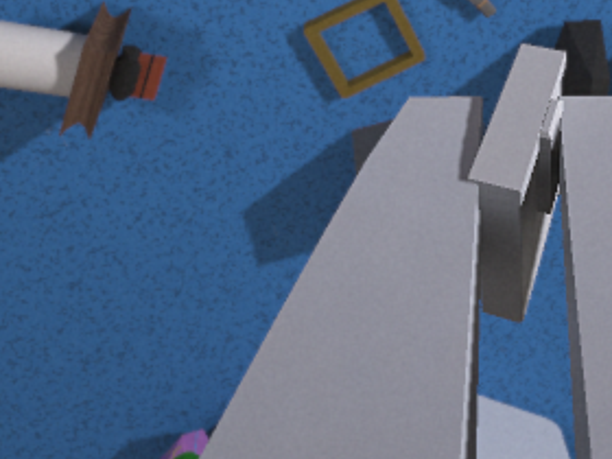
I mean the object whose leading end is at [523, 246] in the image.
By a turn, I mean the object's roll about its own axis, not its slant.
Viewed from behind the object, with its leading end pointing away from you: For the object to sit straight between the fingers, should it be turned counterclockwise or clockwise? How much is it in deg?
16° counterclockwise
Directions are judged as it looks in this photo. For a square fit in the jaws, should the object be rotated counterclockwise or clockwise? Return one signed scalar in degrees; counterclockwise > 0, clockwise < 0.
16
